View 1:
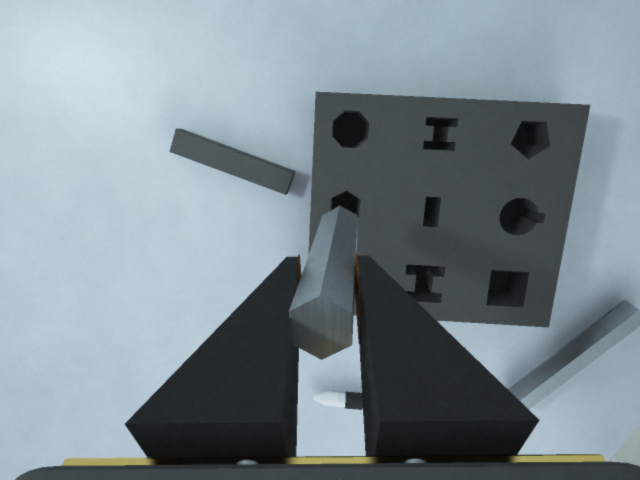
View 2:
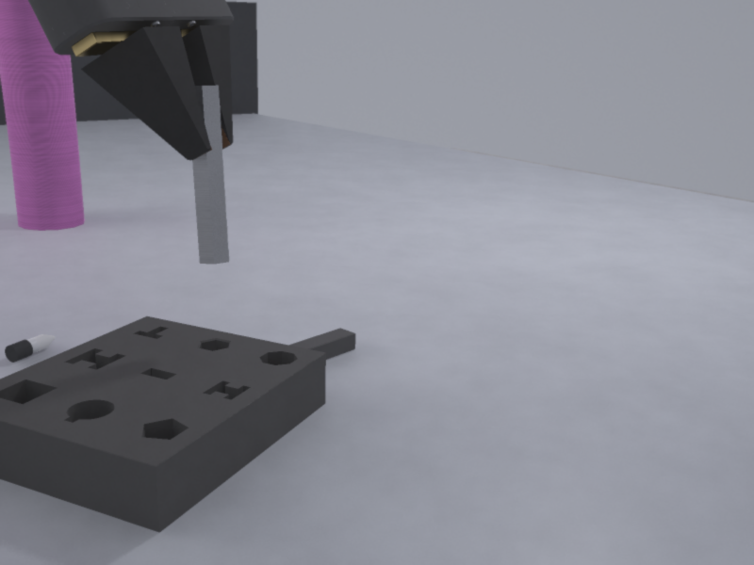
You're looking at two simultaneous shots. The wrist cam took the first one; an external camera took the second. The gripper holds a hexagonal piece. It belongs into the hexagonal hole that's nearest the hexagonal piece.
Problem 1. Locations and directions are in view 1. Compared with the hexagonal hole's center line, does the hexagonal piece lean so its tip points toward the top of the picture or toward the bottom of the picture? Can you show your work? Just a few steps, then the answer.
Tip at (340, 225)
50 mm back along its center line: (333, 262)
If it were straight, that would be at (340, 252)
The difference has a component of 9.8 px toward the bottom of the picture
At about 2.58 px/mm, that's 9.8 / 2.58 = 3.8 mm
Its back end leans asin(3.8 / 50) = 4° that way, so its tip points toward the top of the picture
Answer: Up
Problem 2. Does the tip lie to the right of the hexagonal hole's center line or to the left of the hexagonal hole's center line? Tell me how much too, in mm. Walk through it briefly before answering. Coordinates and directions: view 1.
Tip at (340, 225), hexagonal hole at (345, 207)
Gap along the axis ≈ 50.6 mm
Pushed straight in, it lands at (339, 207)
Its miss has a component of 6.0 px to the left
Scale that way ≈ 1.69 px/mm
Offset = 6.0 / 1.69 = 3.6 mm
Answer: 3.6 mm left
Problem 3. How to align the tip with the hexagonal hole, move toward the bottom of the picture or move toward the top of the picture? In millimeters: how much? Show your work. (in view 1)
Tip at (340, 225), hexagonal hole at (345, 207)
Gap along the axis ≈ 50.6 mm
Pushed straight in, it lands at (339, 207)
Its miss has a component of 0.4 px toward the bottom of the picture
Scale that way ≈ 1.67 px/mm
Offset = 0.4 / 1.67 = 0.2 mm
Answer: 0.2 mm up
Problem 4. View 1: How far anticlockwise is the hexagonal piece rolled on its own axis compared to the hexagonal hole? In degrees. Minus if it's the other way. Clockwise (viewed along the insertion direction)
4
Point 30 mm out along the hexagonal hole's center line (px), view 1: (346, 216)
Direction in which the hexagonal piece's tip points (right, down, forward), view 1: [0.10, -0.31, 0.95]
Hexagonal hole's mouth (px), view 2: (214, 344)
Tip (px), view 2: (214, 261)
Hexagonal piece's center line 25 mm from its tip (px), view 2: (211, 218)
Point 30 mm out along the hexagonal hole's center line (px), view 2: (212, 296)
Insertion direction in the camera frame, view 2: [-0.02, 0.96, 0.29]
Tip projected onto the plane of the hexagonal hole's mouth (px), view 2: (217, 342)
